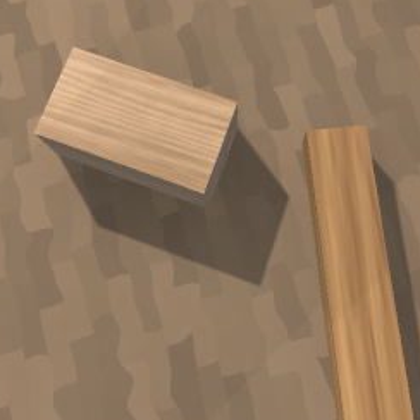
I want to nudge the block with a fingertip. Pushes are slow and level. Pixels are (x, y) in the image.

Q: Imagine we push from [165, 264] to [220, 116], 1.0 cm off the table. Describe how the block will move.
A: It slides, and turns counterclockwise by about 50° (seen from above).
